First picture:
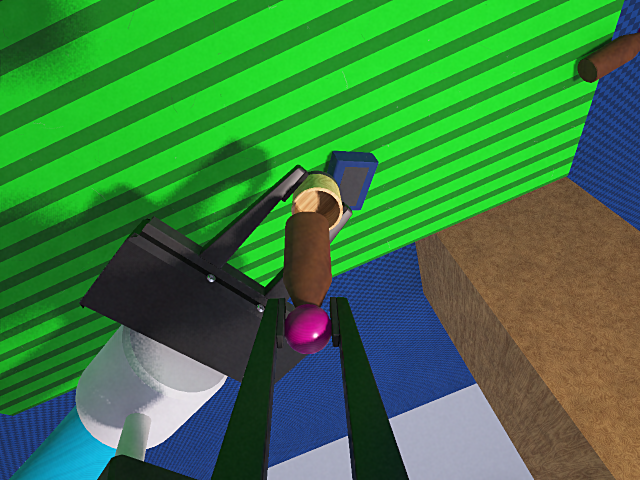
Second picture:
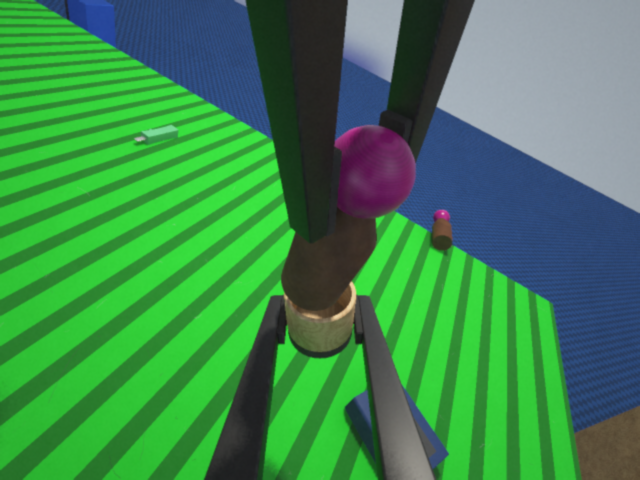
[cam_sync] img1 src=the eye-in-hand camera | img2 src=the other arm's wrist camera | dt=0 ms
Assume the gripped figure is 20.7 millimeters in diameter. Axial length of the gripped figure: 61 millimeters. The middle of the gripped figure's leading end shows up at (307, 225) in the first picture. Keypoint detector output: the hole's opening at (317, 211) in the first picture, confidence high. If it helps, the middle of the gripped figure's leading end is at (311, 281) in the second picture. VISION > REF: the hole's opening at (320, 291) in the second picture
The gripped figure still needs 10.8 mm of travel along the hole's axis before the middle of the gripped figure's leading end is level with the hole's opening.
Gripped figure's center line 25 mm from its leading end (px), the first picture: (307, 269)
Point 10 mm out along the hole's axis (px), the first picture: (317, 221)
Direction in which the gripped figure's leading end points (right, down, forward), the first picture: [-0.03, -0.80, 0.61]
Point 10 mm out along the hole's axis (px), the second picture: (320, 272)
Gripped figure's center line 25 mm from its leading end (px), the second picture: (332, 241)
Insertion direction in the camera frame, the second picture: [0.00, 0.75, 0.66]
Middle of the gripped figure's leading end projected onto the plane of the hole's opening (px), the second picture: (312, 301)
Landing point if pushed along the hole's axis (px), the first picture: (307, 214)

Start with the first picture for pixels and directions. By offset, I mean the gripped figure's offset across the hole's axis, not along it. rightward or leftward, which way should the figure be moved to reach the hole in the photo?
rightward

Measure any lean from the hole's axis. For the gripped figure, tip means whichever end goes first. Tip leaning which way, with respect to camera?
Toward the camera.

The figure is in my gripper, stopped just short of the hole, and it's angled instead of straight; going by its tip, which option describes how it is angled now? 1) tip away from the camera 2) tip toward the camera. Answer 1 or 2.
2

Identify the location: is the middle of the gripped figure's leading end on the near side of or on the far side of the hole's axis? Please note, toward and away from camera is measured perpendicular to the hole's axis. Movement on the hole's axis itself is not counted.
Far side

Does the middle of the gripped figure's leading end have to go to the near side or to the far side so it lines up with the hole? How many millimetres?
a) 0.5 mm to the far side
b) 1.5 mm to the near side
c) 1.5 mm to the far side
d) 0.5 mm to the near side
b

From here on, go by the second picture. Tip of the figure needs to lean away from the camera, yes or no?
No

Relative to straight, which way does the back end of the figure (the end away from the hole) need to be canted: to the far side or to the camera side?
Far side
